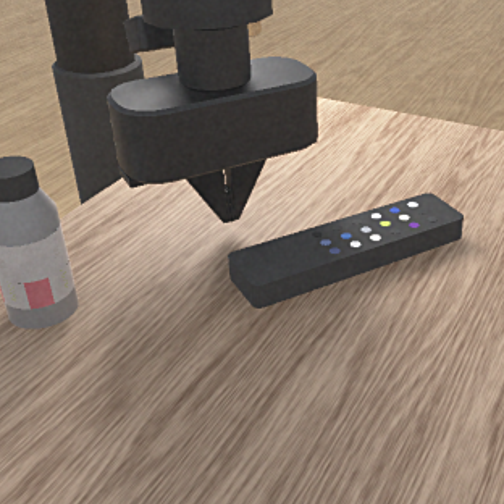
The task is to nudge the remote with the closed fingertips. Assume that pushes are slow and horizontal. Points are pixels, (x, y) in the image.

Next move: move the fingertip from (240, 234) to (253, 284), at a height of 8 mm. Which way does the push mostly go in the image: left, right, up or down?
down

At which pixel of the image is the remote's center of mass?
(351, 245)

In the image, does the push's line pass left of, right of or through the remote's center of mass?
Left of it

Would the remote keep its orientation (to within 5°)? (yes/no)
no
